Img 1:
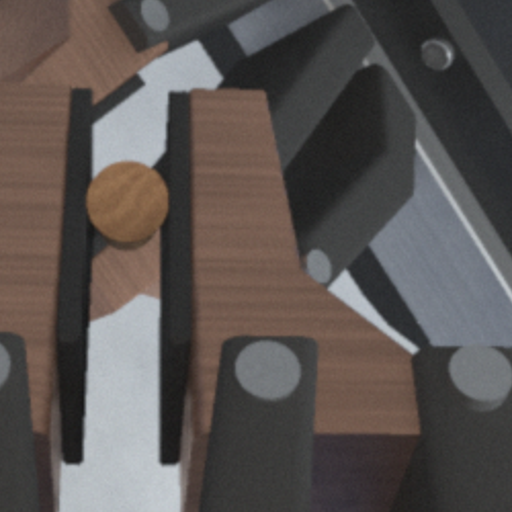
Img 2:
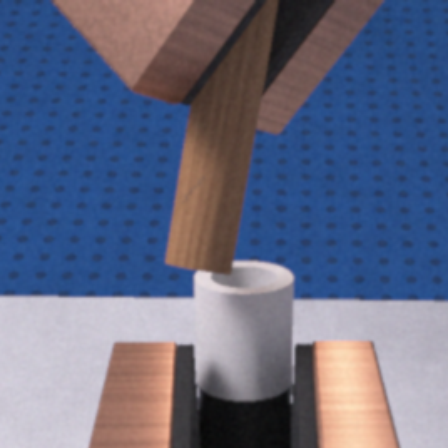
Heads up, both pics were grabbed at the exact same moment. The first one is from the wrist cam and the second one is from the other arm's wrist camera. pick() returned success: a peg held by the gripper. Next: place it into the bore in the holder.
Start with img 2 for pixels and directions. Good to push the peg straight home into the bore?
Not yet. Swing the peg's tail end 11 degrees to the left and 15 degrees toward the viewer, pivoting on its tip. Shift the peg 4.5 mm to the right and 8.9 mm away from the viewer. Then push it straight in.
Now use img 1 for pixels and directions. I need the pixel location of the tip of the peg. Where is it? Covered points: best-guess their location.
[127, 221]
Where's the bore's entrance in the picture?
[28, 238]
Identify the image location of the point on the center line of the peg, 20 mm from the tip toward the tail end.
[127, 212]
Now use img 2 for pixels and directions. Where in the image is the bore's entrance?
[244, 276]
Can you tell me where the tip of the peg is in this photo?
[198, 268]
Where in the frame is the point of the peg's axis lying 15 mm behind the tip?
[224, 109]
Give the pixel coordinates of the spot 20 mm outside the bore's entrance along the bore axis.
[242, 81]
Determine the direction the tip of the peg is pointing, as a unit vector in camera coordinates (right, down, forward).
[-0.19, 0.97, 0.17]
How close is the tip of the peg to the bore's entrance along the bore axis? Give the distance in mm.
4.0 mm
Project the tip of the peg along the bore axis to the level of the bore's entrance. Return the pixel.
[199, 307]
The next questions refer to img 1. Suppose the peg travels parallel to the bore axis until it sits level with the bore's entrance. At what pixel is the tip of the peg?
[115, 223]
